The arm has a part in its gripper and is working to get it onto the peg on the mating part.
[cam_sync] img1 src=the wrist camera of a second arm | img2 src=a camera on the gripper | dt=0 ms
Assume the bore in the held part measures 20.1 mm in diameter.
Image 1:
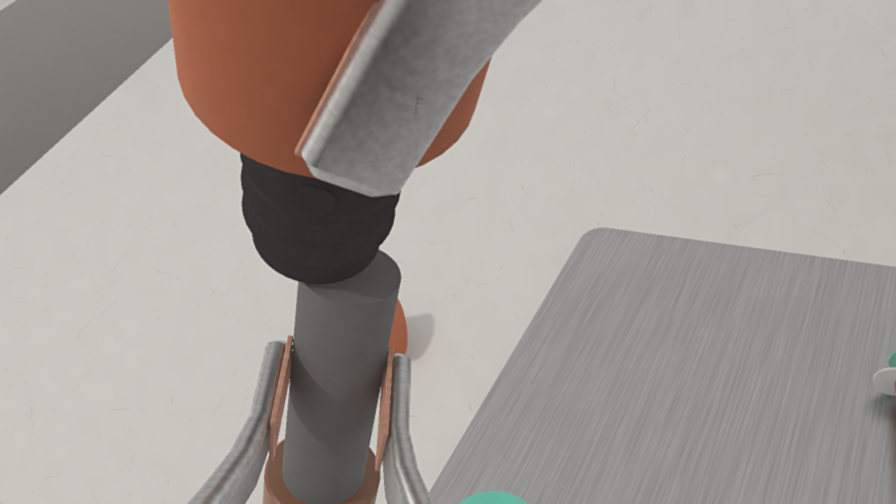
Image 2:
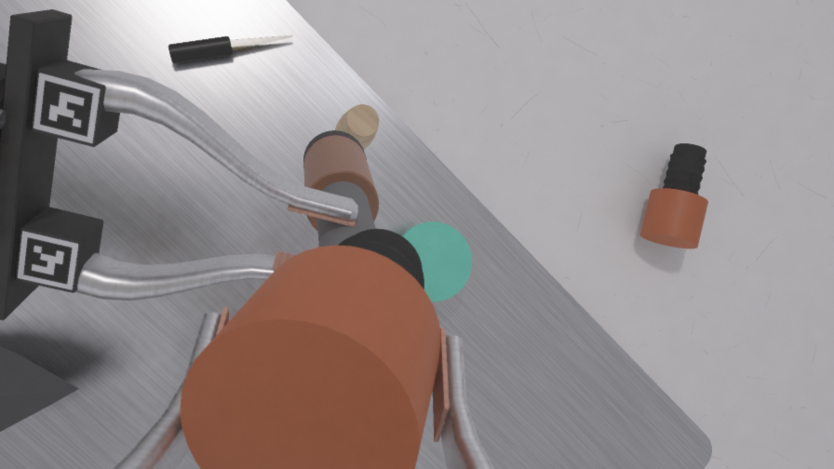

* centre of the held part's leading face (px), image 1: [317, 231]
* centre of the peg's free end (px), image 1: [351, 271]
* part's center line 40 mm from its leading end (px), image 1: [334, 59]
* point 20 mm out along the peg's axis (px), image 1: [363, 177]
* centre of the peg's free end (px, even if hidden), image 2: [355, 280]
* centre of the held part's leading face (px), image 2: [379, 269]
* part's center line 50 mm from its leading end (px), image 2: [332, 362]
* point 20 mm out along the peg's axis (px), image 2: [361, 317]
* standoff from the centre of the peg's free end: 4.5 mm
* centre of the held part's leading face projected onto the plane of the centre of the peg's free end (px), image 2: [378, 261]
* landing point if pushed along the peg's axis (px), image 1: [315, 251]
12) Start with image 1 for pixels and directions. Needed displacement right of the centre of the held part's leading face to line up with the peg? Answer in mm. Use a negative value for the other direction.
6.9
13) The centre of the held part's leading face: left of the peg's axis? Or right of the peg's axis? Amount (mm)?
left, 6.9 mm
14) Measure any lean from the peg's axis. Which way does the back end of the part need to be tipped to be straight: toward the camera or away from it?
The back end needs to be tipped away from the camera.
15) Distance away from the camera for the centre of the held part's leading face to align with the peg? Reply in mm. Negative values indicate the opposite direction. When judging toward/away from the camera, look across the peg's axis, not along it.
-4.8
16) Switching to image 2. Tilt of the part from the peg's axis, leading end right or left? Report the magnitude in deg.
right, 16°
